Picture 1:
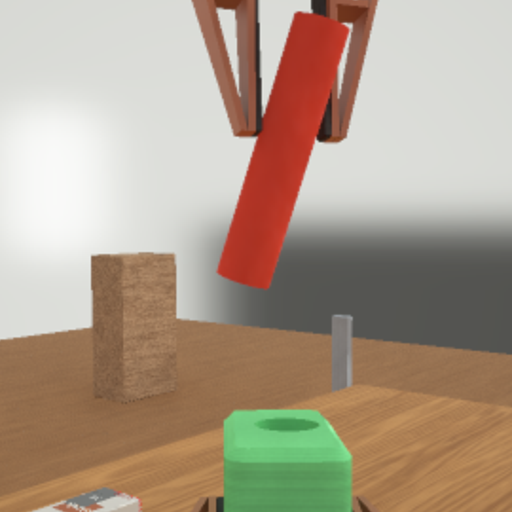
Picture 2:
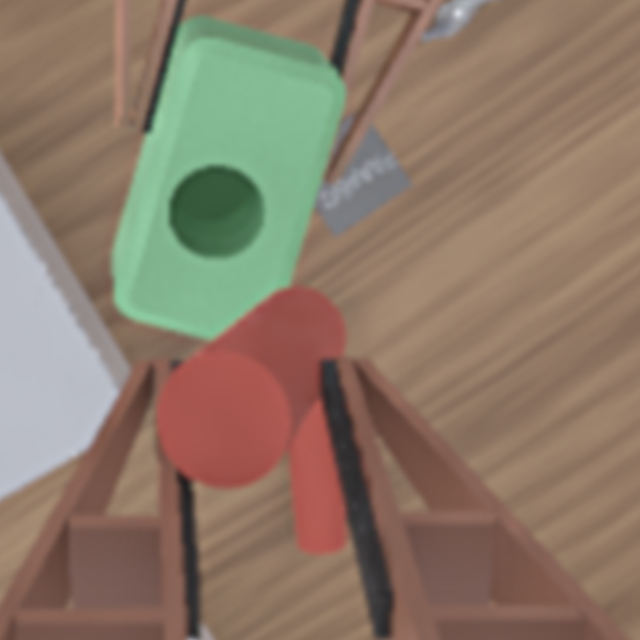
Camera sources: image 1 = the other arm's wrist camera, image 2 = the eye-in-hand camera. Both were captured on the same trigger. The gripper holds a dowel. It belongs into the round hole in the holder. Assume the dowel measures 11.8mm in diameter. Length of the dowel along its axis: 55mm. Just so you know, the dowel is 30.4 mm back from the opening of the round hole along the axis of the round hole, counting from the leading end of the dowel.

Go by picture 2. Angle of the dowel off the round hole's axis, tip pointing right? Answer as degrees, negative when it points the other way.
9
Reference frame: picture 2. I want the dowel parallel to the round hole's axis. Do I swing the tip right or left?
Left
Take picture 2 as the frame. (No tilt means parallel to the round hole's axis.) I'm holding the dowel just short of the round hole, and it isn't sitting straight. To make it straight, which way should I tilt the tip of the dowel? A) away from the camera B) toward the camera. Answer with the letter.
B
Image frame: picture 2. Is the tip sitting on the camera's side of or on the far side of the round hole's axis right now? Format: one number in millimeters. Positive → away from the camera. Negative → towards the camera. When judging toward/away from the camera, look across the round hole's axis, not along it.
8
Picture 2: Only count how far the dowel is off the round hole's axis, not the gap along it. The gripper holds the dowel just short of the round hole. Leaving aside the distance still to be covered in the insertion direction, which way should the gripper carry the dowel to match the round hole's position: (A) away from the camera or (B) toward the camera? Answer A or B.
B
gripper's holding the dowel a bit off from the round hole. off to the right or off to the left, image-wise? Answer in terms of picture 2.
to the right
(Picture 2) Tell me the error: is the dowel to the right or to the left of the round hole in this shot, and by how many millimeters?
To the right, 6 millimeters
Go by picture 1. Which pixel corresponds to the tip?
[242, 279]
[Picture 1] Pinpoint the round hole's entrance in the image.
[286, 424]
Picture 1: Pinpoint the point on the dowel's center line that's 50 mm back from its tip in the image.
[314, 47]
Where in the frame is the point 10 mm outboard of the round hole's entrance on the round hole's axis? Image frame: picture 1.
[286, 376]
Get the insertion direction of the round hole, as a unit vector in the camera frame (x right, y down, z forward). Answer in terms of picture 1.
[0.00, 1.00, 0.02]
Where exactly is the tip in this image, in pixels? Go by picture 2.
[297, 335]
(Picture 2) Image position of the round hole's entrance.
[216, 212]
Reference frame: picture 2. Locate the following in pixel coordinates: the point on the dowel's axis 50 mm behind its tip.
[232, 409]
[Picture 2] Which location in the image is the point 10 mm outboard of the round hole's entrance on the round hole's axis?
[222, 233]
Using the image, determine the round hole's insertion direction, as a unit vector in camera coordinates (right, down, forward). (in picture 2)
[0.00, -0.14, 0.99]
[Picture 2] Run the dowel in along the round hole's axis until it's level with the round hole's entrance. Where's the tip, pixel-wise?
[271, 256]
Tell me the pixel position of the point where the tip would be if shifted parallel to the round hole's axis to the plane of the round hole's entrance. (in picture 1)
[242, 420]
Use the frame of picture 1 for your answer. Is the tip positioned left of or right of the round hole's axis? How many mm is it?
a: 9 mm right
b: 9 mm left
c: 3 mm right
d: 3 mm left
b
